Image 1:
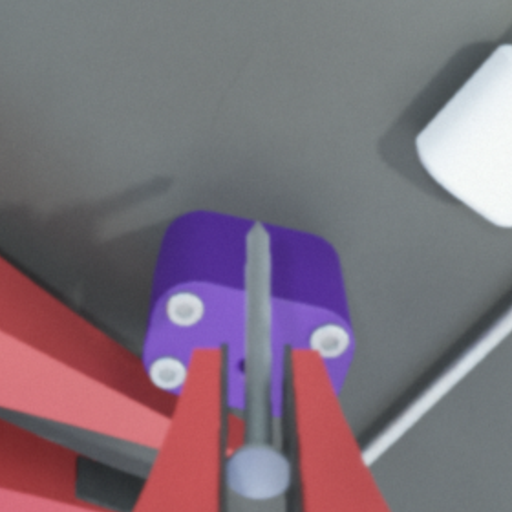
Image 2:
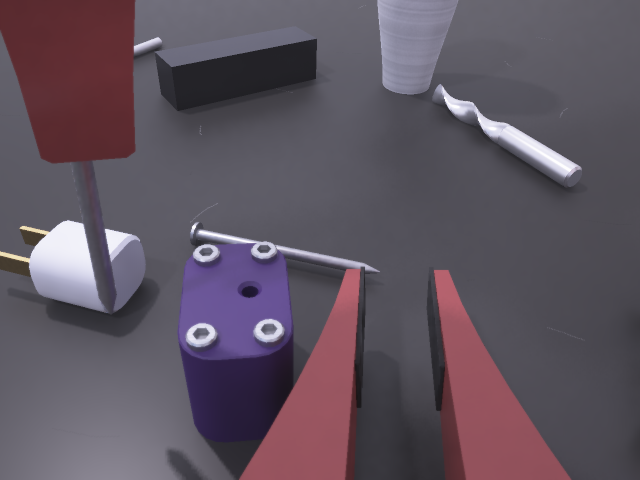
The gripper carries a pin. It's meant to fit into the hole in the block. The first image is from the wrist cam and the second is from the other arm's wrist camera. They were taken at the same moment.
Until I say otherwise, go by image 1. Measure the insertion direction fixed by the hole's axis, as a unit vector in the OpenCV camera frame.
[0.10, -0.49, 0.87]
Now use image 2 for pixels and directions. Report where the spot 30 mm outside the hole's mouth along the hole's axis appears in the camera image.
[242, 182]
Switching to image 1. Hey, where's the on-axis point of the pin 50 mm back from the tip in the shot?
[258, 401]
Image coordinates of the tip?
[257, 222]
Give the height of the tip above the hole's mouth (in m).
0.0012 m
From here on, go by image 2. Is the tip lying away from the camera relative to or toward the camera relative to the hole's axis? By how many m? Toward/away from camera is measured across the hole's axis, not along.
toward, 0.0008 m
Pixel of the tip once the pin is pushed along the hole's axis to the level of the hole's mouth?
[112, 317]
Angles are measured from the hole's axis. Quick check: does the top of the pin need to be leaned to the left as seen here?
Yes.
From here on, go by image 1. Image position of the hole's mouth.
[249, 369]
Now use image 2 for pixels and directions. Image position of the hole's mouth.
[249, 289]
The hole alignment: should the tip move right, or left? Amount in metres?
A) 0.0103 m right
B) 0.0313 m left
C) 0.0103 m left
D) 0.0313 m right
D
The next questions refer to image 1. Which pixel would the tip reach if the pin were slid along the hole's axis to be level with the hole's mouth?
[257, 219]
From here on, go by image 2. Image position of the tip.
[111, 313]
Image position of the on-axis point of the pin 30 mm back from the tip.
[89, 202]
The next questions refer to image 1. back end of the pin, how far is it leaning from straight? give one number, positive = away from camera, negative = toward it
+3°
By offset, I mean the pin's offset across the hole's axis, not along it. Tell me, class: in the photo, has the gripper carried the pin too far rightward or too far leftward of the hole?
It has carried it too far rightward.
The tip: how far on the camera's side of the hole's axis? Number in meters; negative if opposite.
+0.0312
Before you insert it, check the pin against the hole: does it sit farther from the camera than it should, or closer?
Closer
